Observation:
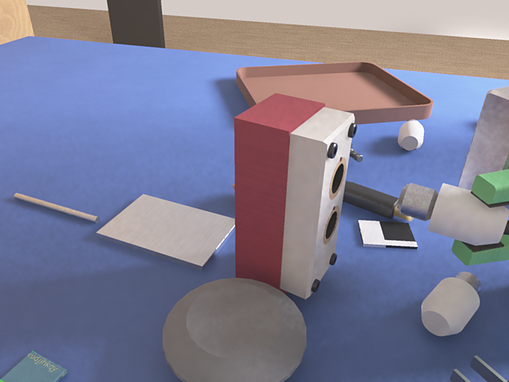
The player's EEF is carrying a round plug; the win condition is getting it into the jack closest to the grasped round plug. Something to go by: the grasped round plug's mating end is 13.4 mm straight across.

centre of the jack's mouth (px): [337, 178]
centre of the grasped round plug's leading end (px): [400, 197]
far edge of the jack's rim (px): [341, 179]
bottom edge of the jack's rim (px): [333, 193]
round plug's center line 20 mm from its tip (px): [451, 211]
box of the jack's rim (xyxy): [331, 163, 343, 193]
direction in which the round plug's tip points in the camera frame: [-0.86, -0.28, 0.42]
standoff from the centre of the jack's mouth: 28.0 mm
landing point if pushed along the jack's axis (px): [337, 178]
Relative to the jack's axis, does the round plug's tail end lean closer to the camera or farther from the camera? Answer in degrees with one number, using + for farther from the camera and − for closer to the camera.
0.0
